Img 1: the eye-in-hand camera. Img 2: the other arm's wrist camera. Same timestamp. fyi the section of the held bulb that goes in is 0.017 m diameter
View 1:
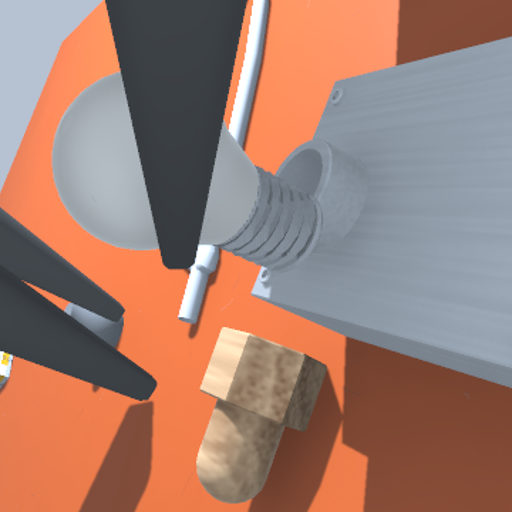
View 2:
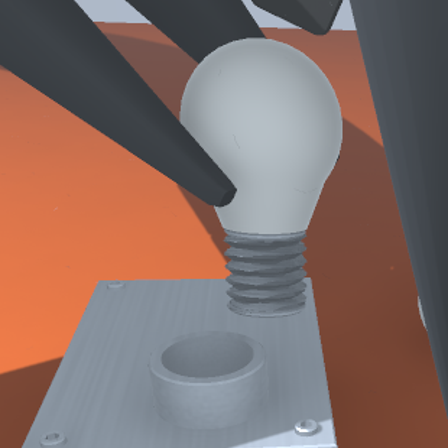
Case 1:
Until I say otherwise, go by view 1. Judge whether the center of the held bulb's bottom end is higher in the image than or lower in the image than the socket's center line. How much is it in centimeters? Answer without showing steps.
0.9 cm lower
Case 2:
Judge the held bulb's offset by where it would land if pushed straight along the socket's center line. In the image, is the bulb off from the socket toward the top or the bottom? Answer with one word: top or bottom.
bottom
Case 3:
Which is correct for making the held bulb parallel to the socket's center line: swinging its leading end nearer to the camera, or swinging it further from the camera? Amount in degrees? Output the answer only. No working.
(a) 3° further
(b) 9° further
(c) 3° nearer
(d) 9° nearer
d
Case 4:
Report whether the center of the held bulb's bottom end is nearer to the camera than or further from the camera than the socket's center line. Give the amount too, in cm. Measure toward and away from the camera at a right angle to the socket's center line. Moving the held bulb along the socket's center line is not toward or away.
1.5 cm nearer
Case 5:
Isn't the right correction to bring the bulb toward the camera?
No
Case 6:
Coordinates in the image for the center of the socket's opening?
x=294, y=186
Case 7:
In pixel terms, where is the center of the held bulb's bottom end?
x=292, y=233
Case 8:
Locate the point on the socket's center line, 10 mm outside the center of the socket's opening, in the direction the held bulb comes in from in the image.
x=256, y=167
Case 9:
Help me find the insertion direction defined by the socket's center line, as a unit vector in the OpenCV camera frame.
[0.88, 0.38, 0.30]
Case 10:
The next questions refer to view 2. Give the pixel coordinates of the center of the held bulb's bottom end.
x=267, y=307
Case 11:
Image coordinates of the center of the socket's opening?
x=208, y=355
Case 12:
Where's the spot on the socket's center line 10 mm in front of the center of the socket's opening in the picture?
x=203, y=309
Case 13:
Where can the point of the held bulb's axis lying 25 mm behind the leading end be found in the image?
x=264, y=186
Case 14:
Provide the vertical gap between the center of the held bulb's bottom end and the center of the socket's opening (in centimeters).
0.4
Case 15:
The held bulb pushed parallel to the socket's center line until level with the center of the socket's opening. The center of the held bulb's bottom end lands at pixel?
x=268, y=324
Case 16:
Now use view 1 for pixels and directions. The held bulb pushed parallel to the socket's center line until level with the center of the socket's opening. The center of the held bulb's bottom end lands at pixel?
x=308, y=241
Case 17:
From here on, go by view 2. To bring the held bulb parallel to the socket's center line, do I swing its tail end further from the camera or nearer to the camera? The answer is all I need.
nearer
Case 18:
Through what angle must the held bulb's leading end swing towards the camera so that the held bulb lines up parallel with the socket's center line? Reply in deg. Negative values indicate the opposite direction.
-9
